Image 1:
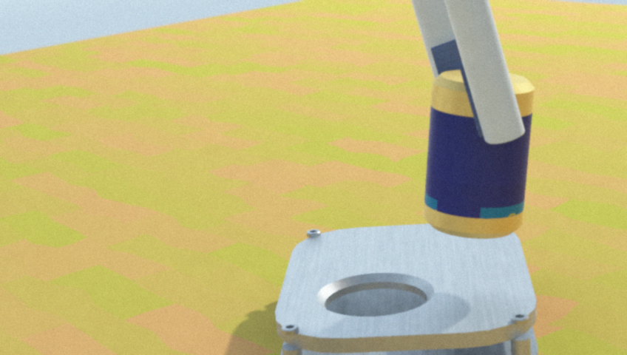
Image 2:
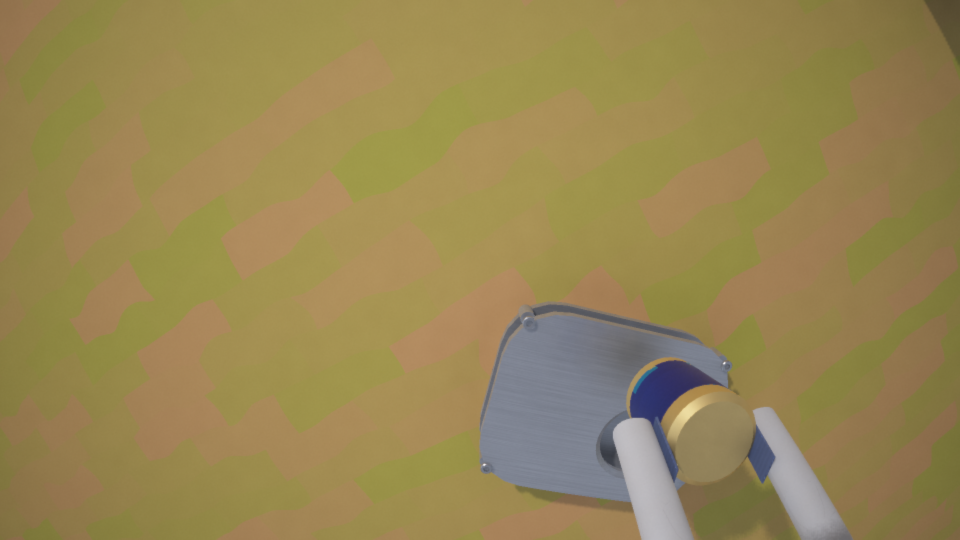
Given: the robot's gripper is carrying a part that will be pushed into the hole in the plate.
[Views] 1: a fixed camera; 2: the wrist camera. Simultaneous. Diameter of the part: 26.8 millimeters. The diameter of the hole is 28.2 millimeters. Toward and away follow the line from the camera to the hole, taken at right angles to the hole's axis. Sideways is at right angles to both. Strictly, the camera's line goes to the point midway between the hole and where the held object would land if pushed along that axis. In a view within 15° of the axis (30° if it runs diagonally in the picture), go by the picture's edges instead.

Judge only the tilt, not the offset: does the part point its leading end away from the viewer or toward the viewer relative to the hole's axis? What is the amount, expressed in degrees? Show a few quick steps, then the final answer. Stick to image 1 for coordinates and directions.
If it were straight, the part would be seen about 72° from end-on
It's seen about 73° from end-on
Its rear end leans 73 - 72 = 1° away from the viewer, so its leading end points toward the viewer
Final answer: 1° toward
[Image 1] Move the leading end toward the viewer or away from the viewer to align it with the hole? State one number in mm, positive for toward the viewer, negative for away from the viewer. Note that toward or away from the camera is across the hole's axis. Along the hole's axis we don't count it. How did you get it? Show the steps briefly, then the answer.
Image 1: leading end at (472, 225), hole at (375, 293)
Image 2: leading end at (663, 395), hole at (637, 444)
Let g be the gap along the axis, d the offset away from image 1's camera, and s the offset to the right in image 1
s ≈ 27.4 mm
In image 1 it looks 16.5 mm out along the axis: 0.93 g + 0.37 d - 0.02 s = 16.5
In image 2 it looks -9.9 mm out along the axis: 0.58 g - 0.56 d - 0.59 s = -9.9
Solving: g = 16.1 mm, d = 5.5 mm
Final answer: 5.5
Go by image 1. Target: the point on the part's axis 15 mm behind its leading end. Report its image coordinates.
(476, 172)
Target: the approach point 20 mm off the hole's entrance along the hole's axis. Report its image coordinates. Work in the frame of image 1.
(370, 224)
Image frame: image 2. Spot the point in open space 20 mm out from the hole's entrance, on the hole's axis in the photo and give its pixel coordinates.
(652, 472)
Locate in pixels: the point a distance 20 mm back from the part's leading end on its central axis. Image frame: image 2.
(685, 415)
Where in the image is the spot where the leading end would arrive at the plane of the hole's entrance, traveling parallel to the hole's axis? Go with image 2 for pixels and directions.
(648, 376)
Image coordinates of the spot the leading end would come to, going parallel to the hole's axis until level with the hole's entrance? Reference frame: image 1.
(474, 281)
